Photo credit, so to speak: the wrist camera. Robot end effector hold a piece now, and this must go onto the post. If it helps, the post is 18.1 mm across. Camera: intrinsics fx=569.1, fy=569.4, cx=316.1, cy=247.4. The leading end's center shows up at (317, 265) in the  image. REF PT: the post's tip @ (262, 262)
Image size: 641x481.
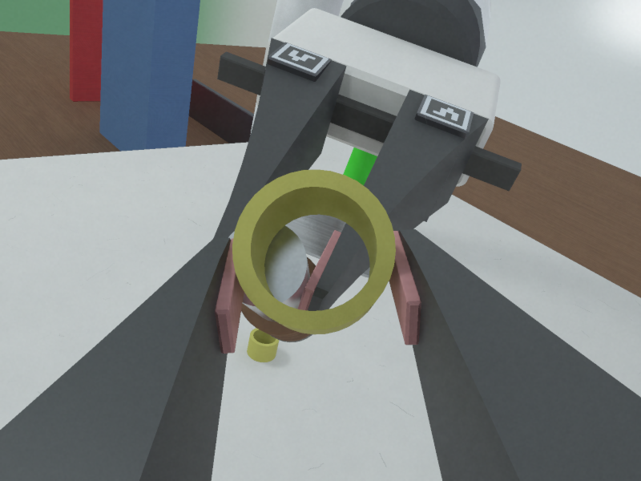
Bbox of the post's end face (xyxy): [219, 220, 306, 306]
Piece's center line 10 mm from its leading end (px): (315, 257)
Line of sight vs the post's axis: 12°
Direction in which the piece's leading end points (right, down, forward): [0.03, 0.19, 0.98]
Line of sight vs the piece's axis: 9°
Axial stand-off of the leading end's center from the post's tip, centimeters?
Hard to tell when looking along the axis: about 0.00 to 0.30 cm. A side view would settle it.
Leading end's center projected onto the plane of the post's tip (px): (317, 266)
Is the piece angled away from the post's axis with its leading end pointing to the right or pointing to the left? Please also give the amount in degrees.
1° right
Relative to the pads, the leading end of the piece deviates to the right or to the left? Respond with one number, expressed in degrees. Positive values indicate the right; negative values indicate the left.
1
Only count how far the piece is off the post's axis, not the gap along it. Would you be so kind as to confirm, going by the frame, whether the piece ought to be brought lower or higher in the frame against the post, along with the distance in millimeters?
Higher, 0.8 mm
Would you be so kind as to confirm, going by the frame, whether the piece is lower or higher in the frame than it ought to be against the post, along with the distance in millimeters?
Lower, 0.8 mm
